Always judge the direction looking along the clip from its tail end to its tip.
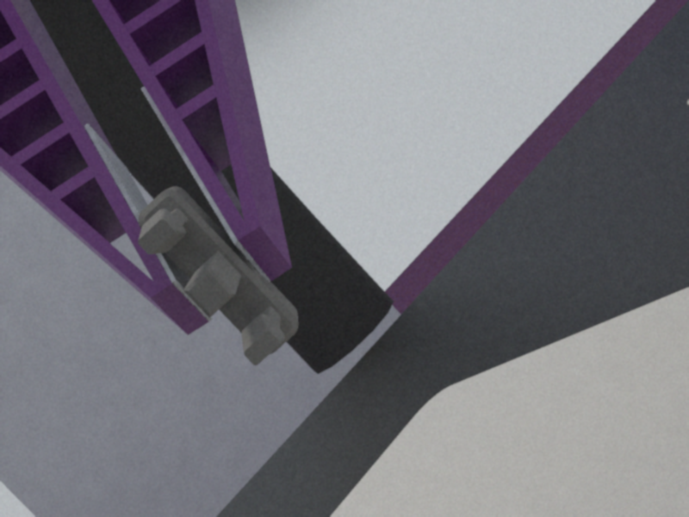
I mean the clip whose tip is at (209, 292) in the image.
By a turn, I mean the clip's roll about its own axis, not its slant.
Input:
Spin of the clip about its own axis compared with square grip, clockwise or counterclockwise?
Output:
Clockwise
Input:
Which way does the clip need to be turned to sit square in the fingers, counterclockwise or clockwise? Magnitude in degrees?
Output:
10° counterclockwise
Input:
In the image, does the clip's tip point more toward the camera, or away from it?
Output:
Toward
